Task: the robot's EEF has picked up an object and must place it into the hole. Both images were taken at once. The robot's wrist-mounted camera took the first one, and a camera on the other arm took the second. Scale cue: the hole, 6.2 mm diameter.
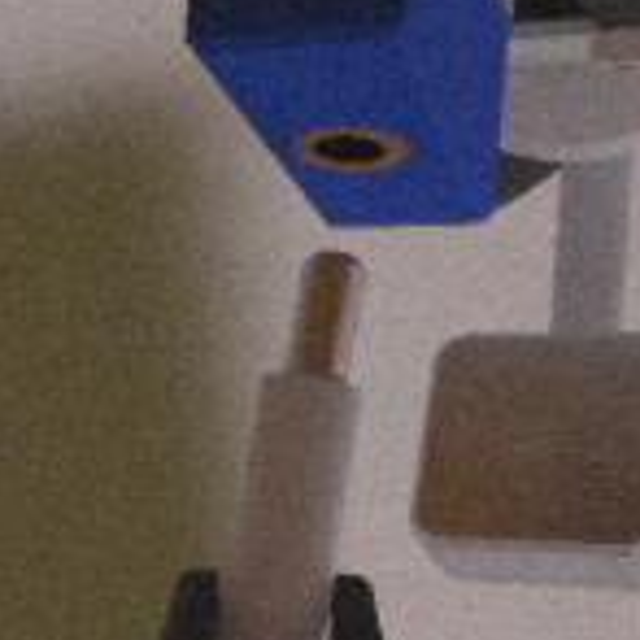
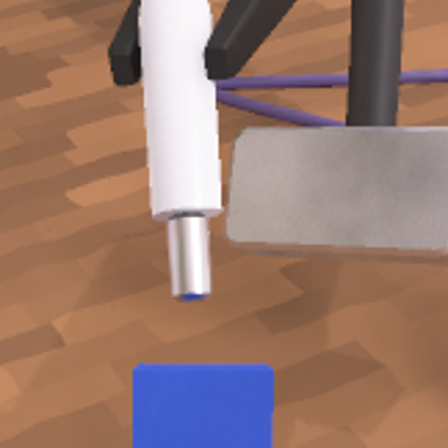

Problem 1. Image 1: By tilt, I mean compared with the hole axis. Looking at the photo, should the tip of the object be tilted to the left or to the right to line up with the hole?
To the left.
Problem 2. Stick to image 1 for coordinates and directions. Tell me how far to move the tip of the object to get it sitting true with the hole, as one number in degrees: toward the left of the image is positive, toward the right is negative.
4.8°
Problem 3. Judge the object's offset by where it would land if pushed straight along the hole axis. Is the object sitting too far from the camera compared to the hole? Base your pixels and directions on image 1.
Yes
